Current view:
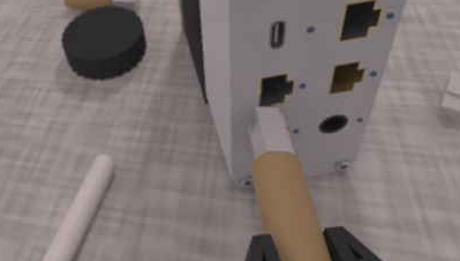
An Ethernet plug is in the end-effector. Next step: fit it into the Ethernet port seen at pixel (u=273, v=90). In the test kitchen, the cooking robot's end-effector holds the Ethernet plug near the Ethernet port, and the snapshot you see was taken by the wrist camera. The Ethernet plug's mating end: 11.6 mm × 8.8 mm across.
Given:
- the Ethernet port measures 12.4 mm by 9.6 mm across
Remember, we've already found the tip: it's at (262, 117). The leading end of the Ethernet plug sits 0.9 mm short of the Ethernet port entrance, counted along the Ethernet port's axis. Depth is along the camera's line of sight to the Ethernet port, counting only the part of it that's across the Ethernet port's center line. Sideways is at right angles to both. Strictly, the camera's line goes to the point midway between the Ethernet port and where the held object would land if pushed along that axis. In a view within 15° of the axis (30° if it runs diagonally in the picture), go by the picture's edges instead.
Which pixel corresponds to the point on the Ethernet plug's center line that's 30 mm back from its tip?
(288, 218)

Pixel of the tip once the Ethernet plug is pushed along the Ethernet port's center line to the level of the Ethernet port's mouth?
(261, 115)

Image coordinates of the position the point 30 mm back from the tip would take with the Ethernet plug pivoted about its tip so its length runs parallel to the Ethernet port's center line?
(302, 213)

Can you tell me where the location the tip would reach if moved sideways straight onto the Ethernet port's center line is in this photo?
(274, 93)

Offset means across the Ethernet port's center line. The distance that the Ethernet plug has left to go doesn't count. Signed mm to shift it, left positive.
-6.1 mm

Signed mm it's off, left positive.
6.1 mm

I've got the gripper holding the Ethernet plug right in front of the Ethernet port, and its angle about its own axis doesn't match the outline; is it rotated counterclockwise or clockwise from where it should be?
It's rotated 9.3° clockwise from where it should be.

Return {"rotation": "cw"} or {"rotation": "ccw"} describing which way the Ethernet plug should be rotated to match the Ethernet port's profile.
{"rotation": "ccw"}

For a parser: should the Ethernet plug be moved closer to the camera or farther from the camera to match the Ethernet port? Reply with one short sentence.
It should be moved closer to the camera.

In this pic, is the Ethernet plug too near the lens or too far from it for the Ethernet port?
Too far

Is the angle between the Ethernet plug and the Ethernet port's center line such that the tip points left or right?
Right
